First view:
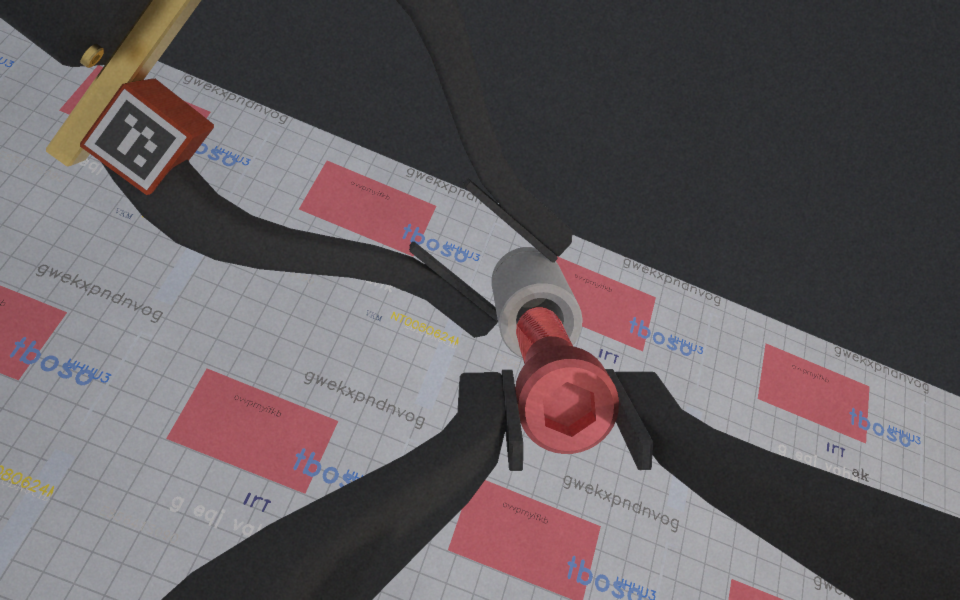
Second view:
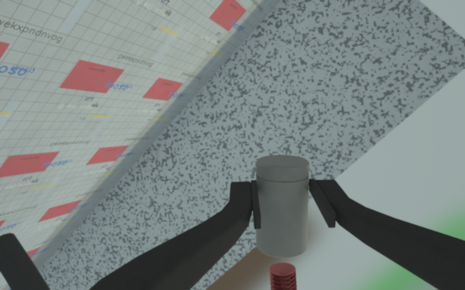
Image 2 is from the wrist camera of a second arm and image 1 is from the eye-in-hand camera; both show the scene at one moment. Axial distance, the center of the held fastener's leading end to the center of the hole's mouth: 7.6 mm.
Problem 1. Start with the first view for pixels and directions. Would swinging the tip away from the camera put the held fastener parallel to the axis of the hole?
No

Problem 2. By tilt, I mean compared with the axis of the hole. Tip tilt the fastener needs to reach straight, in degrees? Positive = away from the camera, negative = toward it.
-5.6°

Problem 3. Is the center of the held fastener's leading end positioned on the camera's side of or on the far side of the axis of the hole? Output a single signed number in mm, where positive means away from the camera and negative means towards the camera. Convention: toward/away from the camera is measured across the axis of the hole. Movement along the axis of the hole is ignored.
-2.0

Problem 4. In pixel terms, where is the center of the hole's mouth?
(541, 323)

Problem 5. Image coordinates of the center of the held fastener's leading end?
(538, 329)

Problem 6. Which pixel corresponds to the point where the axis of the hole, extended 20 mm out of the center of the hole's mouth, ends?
(553, 359)

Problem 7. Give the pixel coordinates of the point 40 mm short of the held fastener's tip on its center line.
(564, 396)

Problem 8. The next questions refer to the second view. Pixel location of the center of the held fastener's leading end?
(282, 267)

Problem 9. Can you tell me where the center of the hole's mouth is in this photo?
(281, 246)

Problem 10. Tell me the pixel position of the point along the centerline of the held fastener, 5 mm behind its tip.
(283, 280)

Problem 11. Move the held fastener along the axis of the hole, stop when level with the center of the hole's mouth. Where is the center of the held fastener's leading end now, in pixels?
(282, 248)

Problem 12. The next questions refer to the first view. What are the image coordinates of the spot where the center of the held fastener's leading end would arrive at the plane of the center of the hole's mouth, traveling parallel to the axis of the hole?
(534, 317)

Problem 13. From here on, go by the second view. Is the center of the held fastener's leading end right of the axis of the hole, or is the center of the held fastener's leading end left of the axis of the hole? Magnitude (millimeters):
Right, 0.5 mm

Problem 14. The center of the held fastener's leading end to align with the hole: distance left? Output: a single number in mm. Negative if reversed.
0.5
